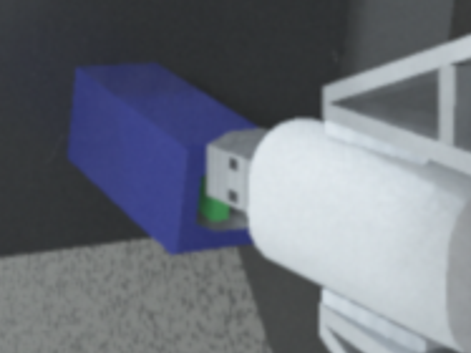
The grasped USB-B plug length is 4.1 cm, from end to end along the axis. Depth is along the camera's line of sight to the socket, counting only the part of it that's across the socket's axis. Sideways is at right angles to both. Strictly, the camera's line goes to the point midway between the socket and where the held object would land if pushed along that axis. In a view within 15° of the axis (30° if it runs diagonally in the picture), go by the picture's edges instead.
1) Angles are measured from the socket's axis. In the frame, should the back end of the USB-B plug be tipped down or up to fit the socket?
down
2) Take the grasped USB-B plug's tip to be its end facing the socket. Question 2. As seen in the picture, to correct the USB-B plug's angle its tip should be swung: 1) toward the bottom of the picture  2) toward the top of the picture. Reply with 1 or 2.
2
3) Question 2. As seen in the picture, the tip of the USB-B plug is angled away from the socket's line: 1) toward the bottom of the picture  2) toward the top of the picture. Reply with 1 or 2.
1
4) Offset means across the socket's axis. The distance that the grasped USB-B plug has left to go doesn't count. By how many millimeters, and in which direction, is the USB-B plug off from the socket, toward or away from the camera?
4.8 mm toward the camera
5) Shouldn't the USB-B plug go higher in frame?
No
